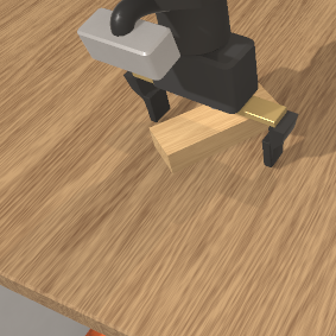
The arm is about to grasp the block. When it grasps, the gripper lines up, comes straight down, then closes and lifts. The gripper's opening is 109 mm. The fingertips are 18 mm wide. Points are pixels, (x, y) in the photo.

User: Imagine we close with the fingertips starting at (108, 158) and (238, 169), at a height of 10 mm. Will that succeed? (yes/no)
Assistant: no
